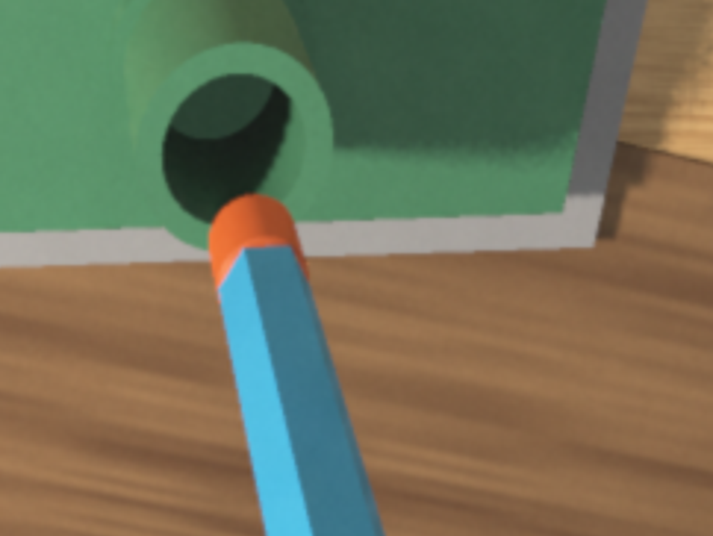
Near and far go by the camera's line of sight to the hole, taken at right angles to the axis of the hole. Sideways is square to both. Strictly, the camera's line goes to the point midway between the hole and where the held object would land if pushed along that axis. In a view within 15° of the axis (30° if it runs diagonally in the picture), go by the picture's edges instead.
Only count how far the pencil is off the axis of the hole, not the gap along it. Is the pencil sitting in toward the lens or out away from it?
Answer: out
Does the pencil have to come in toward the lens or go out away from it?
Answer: in
